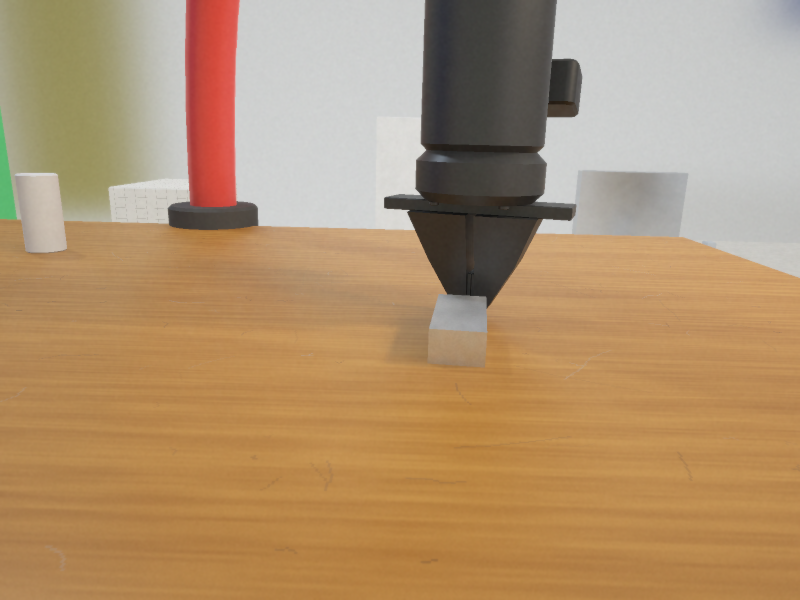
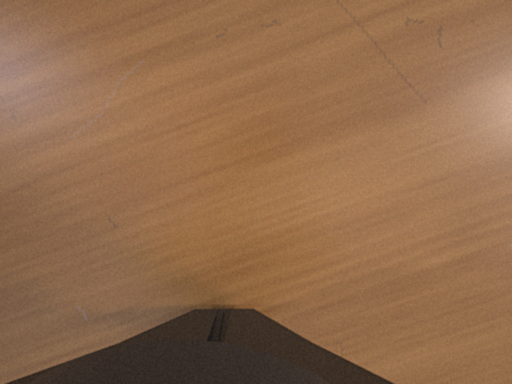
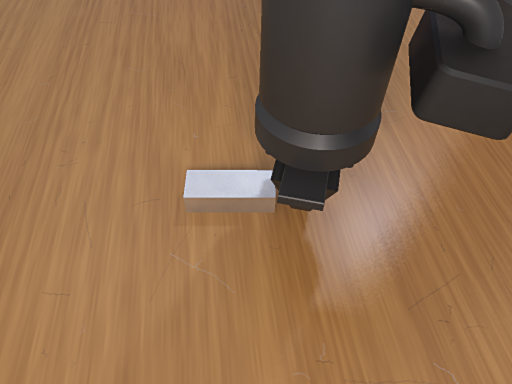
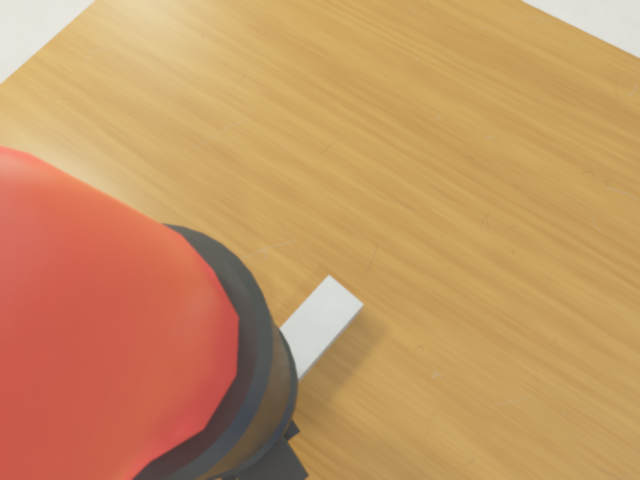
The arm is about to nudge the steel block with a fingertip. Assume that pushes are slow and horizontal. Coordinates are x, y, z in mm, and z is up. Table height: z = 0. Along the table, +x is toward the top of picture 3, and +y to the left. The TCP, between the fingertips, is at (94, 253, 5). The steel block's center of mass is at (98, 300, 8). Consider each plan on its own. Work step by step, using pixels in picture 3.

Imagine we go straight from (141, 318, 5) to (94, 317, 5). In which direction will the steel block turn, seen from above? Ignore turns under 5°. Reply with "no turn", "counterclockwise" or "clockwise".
Center of mass: (230, 191)
Path: (208, 149) to (203, 198)
Looking along the push, its line passes 17 mm right of the center of mass.
Pushing on the right turns it counterclockwise.
Answer: counterclockwise

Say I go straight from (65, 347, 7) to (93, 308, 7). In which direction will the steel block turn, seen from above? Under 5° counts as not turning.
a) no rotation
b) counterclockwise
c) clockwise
Center of mass: (230, 191)
Path: (149, 232) to (217, 198)
The line of the push goes through the center of mass.
The fingertip meets that side 56° from head-on, so it slides along it, and the force ends up left of the center of mass.
That turns it clockwise.
Answer: c
